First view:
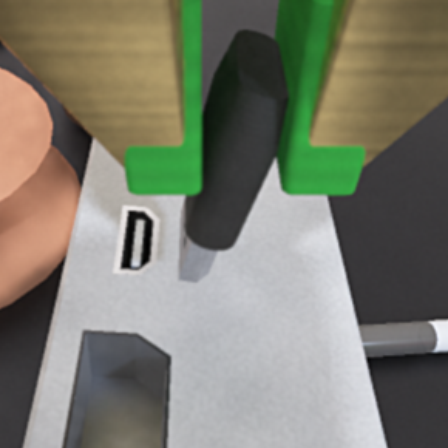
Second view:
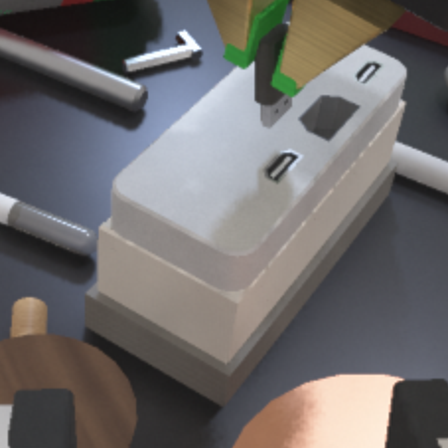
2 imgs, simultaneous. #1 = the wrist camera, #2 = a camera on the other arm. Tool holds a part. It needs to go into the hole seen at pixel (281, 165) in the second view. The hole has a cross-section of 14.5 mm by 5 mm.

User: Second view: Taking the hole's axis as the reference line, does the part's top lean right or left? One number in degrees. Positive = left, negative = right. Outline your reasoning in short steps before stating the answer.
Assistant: Lower end at [274, 115]
20 mm back along its center line: [275, 61]
If it were straight, that would be at [283, 64]
The difference has a component of 8.6 px left
At about 3.35 px/mm, that's 8.6 / 3.35 = 2.6 mm
Its top leans asin(2.6 / 20) = 7° that way, so its lower end points right
=> +7
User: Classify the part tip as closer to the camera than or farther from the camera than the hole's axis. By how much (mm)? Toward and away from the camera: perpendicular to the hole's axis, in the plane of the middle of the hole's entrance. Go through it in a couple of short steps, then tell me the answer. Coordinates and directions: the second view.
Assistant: The second view: lower end at [274, 115], hole at [281, 165]
The first view: lower end at [193, 247], hole at [138, 239]
Let g be the gap along the axis, d the offset away from the second view's camera, and s the offset to the right in the second view
s ≈ -4.7 mm
In the second view it looks 14.7 mm out along the axis: 0.75 g + 0.66 d + 0.01 s = 14.7
In the first view it looks -1.0 mm out along the axis: 0.69 g - 0.69 d - 0.24 s = -1.0
Solving: g = 9.0 mm, d = 12.1 mm
=> Farther, 12.1 mm
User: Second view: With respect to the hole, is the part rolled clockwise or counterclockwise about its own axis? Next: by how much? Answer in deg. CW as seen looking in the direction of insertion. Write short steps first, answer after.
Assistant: Across its lower end, its midline runs from [268, 113] to [281, 118]
Matched to the hole, that would run from [268, 113] to [281, 118]
So it's rolled about 0°
=> 0°
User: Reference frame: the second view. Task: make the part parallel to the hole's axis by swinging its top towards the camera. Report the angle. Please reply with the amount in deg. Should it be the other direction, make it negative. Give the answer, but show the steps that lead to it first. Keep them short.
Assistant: If it were straight, the part would be seen about 52° from end-on
It's seen about 55° from end-on
Its top leans 55 - 52 = 3° farther from the camera, so its lower end points closer to the camera
=> +3
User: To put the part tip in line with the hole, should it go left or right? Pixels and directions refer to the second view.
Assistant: Right
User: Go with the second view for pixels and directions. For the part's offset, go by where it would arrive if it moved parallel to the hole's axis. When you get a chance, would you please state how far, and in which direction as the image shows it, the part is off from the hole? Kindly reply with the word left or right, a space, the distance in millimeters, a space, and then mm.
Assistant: left 4.7 mm
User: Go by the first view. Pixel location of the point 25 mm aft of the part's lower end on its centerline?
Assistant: [247, 100]
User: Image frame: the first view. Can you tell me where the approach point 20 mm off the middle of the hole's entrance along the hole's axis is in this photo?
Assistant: [139, 143]
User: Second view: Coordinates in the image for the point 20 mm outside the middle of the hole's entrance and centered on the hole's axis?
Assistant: [290, 115]
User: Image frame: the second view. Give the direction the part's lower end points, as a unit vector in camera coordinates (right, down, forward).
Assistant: [0.05, 0.70, 0.71]
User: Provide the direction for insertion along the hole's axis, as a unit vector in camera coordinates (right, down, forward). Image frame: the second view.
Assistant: [-0.06, 0.64, 0.77]
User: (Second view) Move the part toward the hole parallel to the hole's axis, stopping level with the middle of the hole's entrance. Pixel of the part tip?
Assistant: [271, 137]
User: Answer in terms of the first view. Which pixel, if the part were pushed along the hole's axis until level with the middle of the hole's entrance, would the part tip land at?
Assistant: [187, 283]
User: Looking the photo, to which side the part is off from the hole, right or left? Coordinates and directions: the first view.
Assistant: Right
